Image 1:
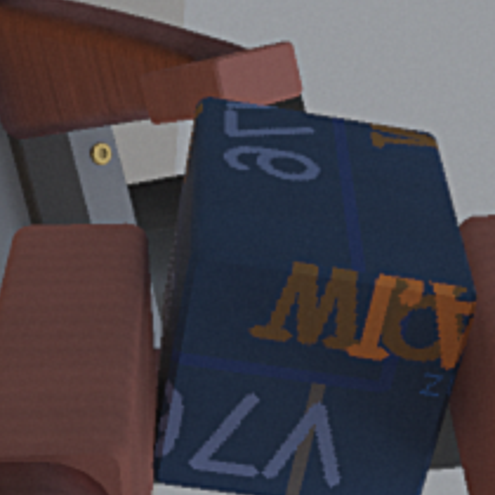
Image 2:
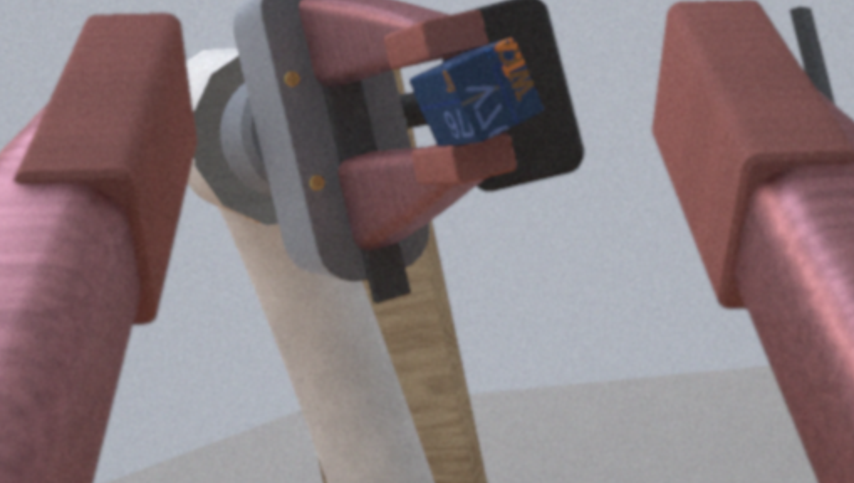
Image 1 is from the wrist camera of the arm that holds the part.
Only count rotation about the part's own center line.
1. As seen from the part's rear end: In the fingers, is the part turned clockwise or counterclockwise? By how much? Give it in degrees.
11.1 degrees clockwise

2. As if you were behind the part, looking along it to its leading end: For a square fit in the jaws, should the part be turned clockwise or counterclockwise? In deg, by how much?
11.1 degrees counterclockwise

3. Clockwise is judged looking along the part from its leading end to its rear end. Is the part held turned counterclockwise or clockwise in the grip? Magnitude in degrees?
11.1 degrees counterclockwise

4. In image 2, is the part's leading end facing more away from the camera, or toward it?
toward
